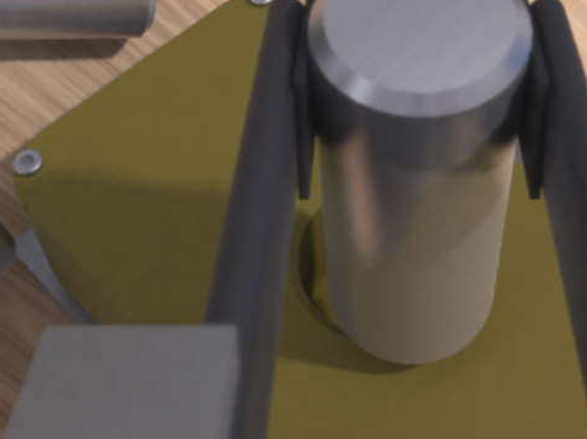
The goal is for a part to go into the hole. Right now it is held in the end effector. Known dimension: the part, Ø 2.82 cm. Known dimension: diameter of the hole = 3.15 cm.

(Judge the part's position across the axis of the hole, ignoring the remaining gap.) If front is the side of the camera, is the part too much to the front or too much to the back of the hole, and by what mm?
Too much to the front, 10 mm.

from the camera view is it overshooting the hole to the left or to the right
to the right

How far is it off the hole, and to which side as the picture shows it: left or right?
5 mm to the right

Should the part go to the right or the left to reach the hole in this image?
The left
